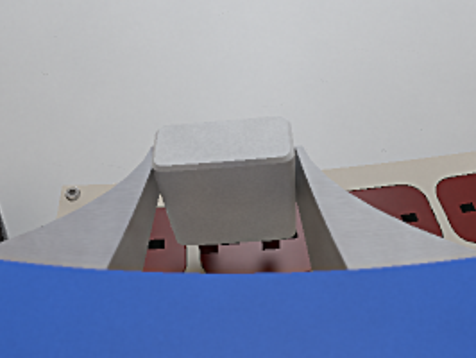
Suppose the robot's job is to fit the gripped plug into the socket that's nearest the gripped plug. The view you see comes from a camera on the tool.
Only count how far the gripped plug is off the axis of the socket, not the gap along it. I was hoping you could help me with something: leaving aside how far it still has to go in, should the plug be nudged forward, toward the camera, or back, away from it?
back

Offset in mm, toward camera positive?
8 mm

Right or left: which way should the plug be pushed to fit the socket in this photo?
It should be pushed to the right.

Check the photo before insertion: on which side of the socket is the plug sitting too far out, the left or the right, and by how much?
The left, 7 mm

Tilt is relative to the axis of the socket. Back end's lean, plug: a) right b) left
b

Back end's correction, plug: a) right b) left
a

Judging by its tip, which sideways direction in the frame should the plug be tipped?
Left

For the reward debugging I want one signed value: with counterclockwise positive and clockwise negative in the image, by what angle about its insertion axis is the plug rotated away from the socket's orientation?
-5°

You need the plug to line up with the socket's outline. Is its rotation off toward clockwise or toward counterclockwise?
It's off toward clockwise.
